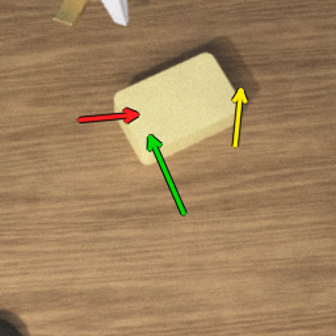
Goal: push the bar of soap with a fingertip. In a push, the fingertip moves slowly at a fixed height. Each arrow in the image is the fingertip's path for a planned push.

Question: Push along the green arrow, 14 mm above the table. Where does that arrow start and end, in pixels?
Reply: From (183, 213) to (150, 137)

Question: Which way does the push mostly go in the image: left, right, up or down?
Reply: up

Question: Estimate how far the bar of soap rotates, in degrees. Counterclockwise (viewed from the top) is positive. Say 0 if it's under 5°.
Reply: -19
